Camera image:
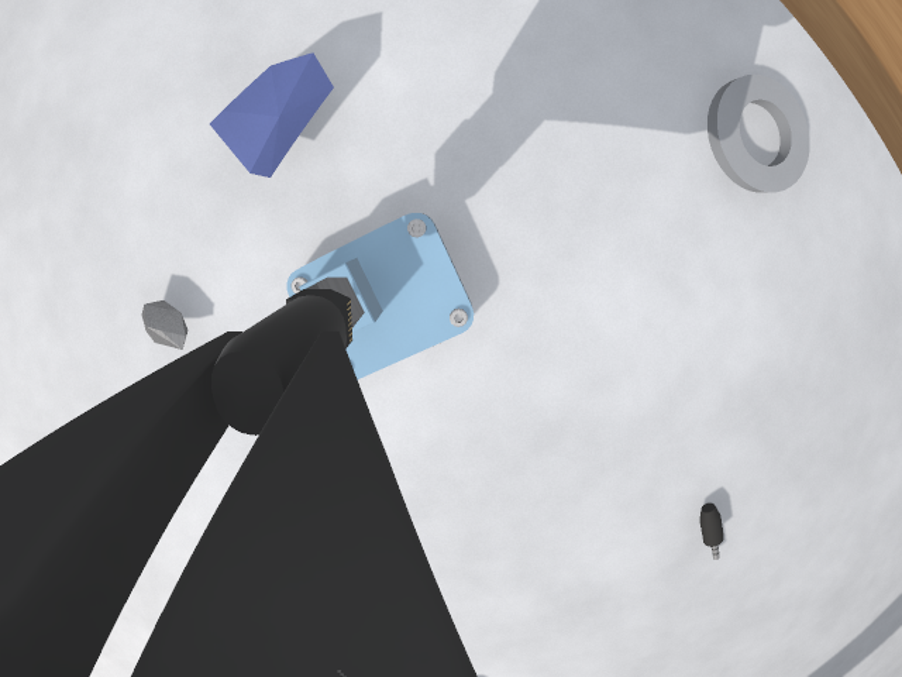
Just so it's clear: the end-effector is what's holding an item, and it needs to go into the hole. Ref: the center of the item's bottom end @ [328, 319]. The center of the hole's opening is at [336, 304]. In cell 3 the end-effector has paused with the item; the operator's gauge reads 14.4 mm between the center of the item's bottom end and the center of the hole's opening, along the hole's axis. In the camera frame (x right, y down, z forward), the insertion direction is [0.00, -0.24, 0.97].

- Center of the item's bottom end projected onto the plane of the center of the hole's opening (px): [339, 309]
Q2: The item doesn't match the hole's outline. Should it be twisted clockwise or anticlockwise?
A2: anticlockwise
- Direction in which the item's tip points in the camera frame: [0.03, -0.28, 0.96]
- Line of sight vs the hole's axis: 17°
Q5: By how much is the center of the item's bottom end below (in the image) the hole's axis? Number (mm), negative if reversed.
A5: 1.5
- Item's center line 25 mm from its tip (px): [298, 346]
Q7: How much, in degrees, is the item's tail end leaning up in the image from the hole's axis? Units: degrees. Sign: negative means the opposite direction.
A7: -2
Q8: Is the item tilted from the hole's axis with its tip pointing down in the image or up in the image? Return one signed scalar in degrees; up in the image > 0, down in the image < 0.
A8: 2
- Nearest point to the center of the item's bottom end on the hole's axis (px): [324, 313]
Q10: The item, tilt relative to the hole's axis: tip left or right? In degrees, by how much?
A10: Right, 2°
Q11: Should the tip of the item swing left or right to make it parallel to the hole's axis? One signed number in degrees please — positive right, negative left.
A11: -2
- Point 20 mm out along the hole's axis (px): [319, 318]
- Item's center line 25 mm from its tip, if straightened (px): [301, 342]
